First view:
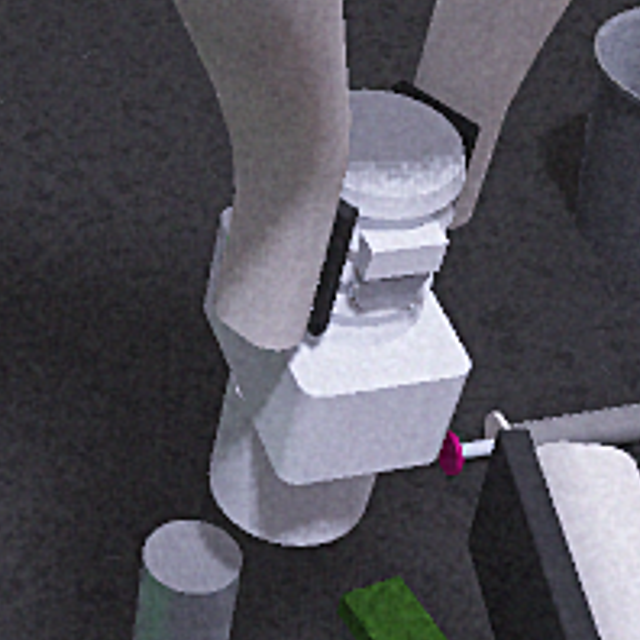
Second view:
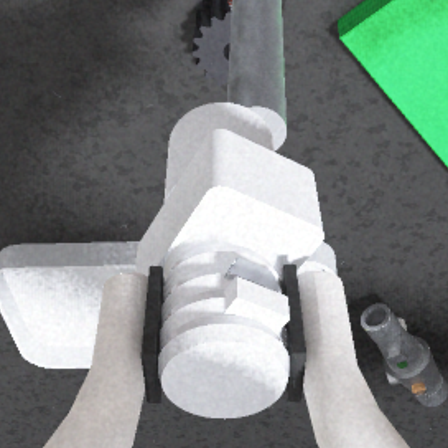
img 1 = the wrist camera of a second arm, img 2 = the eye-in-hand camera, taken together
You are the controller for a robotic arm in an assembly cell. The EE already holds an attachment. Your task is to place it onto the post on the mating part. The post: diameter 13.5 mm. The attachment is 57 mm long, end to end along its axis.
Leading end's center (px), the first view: (288, 483)
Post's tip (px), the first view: (192, 556)
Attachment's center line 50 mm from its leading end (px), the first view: (366, 192)
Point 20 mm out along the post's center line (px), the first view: (208, 452)
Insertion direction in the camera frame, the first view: [-0.01, 0.72, 0.70]
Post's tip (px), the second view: (255, 132)
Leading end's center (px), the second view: (221, 147)
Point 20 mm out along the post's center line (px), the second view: (255, 194)
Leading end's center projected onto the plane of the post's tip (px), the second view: (224, 100)
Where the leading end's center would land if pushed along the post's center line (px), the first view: (272, 564)
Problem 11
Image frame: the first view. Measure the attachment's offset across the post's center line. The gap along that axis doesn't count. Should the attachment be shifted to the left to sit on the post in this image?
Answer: Yes
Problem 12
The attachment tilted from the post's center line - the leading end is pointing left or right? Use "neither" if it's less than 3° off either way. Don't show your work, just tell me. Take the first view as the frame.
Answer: neither
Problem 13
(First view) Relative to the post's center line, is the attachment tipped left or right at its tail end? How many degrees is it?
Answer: Right, 2°
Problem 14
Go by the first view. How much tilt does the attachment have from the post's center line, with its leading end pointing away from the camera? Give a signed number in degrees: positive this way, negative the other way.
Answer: 5
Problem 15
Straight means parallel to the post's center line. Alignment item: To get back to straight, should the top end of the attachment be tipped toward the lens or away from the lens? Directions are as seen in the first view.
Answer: The top end should be tipped 5° away from the lens.
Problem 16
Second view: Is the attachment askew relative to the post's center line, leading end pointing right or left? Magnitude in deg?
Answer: Left, 2°
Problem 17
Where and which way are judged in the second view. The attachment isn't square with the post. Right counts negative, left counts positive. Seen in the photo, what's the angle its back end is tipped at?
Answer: -2°
